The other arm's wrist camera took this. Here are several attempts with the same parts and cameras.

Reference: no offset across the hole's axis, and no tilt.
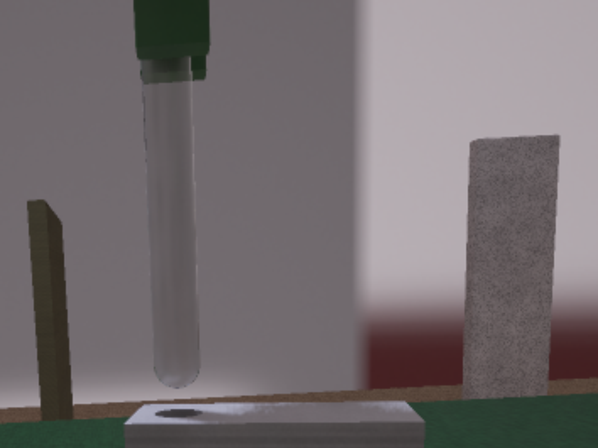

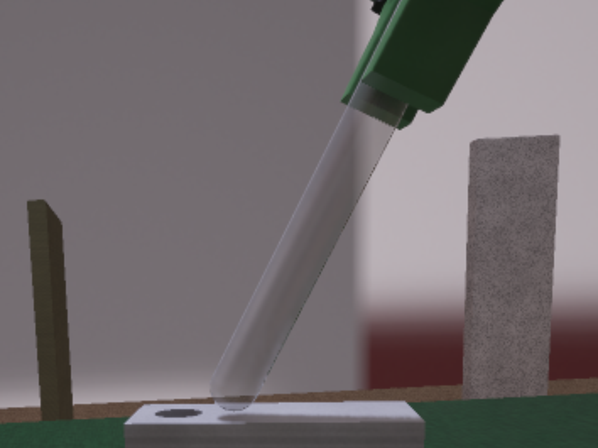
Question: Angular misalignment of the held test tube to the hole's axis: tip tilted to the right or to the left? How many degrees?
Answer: 28° left
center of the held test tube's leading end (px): (223, 408)
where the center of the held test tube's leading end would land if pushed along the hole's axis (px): (223, 417)

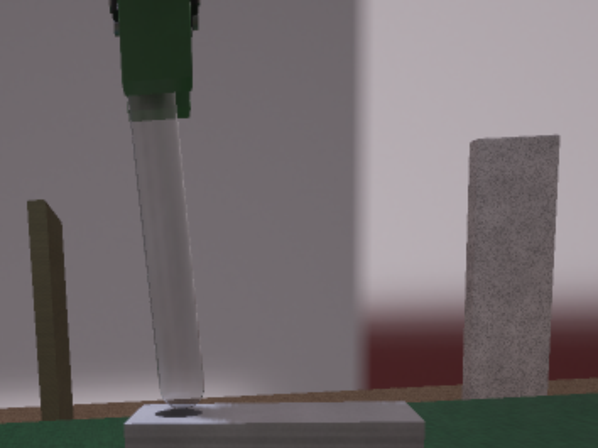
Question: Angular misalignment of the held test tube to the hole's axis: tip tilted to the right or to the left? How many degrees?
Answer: 4° right
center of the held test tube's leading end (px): (184, 408)
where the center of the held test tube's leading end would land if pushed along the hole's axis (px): (184, 409)

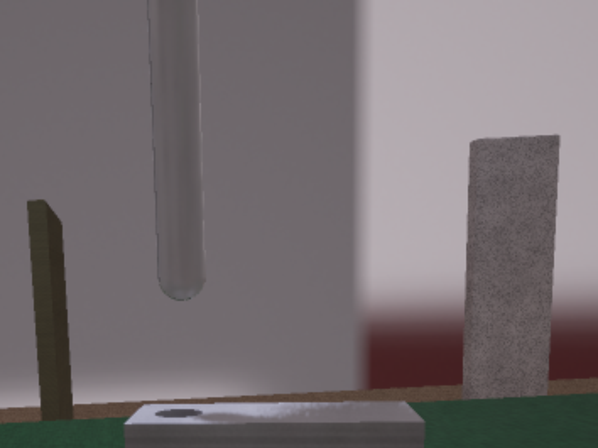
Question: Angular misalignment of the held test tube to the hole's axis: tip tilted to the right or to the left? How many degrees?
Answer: 0°
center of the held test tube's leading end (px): (182, 300)
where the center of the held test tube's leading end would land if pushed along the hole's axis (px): (186, 412)

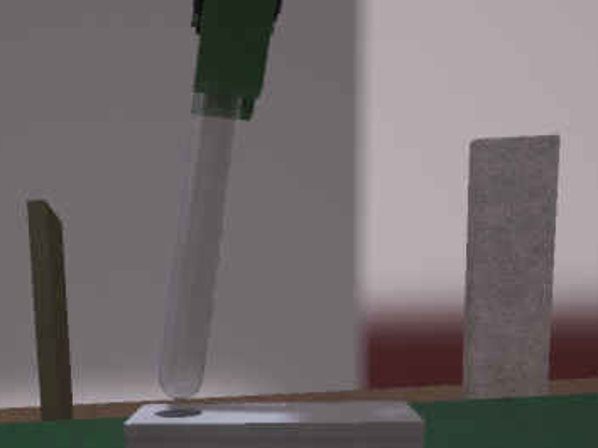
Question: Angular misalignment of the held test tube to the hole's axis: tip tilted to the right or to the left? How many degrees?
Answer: 10° left
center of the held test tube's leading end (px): (177, 398)
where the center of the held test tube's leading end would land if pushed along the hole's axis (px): (178, 405)
